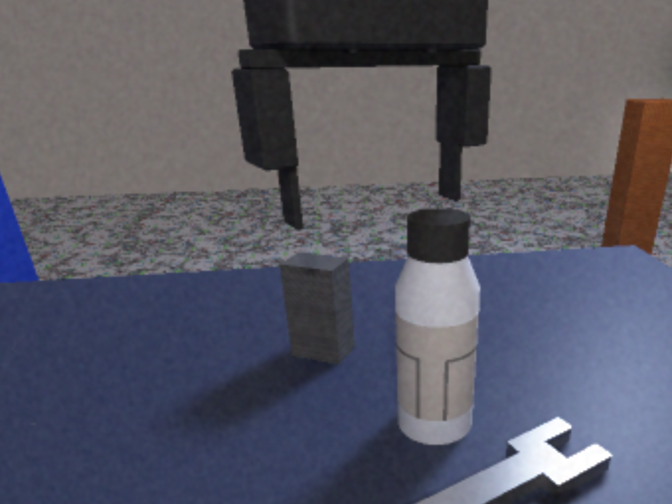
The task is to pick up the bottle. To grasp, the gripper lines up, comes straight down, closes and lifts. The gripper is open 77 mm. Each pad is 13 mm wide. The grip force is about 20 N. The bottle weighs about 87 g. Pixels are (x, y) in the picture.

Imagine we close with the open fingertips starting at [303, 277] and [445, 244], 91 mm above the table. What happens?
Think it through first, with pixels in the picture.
Way in: clear.
The fingers overlap it by 22 mm from their tips.
They only catch its edge, so the first finger pushes it aside.
Answer: A finger catches its edge, and pushes it aside.
